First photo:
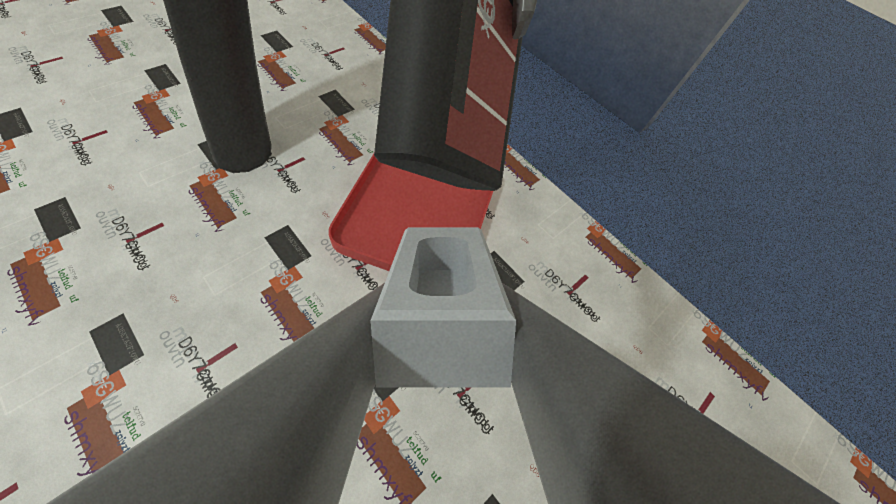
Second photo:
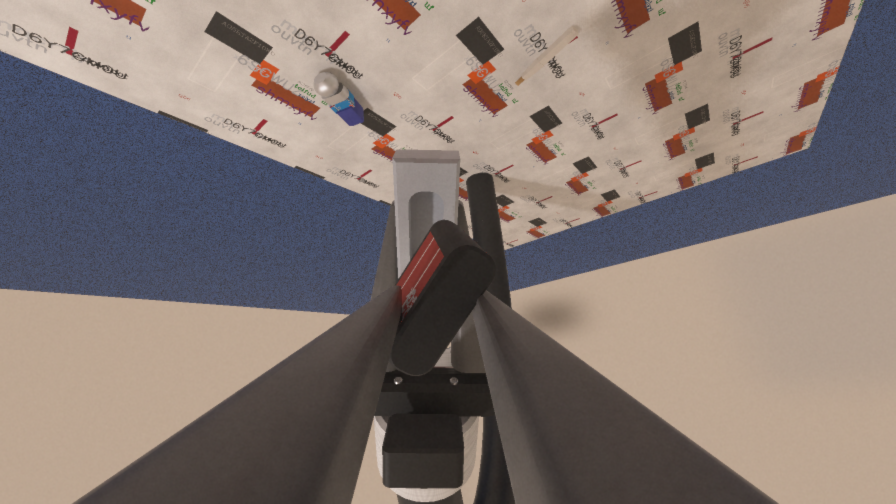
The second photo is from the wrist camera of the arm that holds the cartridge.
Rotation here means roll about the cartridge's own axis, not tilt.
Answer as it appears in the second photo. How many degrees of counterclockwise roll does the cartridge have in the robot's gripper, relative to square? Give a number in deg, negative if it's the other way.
-32
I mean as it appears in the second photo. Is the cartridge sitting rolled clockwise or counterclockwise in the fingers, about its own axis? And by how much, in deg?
32° clockwise
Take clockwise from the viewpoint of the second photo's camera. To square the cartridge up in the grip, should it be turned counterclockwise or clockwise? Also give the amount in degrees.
32° counterclockwise
